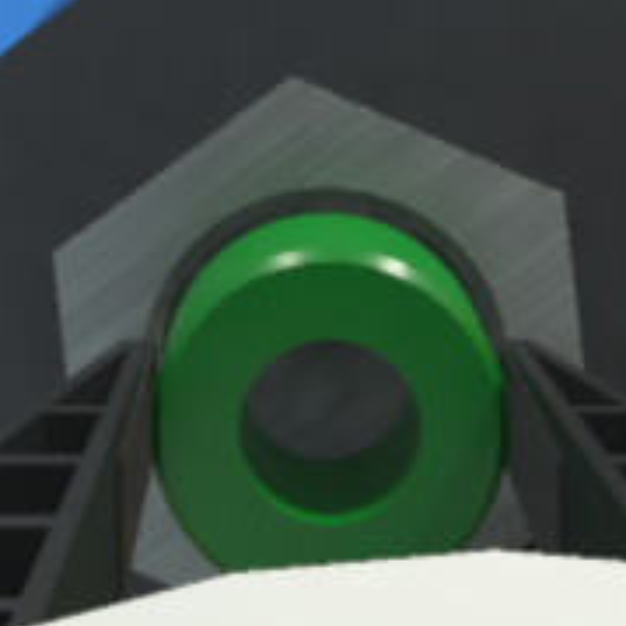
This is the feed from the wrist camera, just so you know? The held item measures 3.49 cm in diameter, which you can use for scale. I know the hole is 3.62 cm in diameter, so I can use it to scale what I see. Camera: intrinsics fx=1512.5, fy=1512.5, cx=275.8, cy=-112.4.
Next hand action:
It's lined up and straight, so push it straight in.
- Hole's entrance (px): [325, 372]
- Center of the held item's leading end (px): [325, 376]
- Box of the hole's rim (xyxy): [158, 206, 491, 539]
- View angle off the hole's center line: 18°
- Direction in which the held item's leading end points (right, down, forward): [0.01, 0.01, 1.00]
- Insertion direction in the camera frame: [0.00, 0.01, 1.00]
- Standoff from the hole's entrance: 1.2 mm
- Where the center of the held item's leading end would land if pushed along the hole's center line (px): [325, 372]
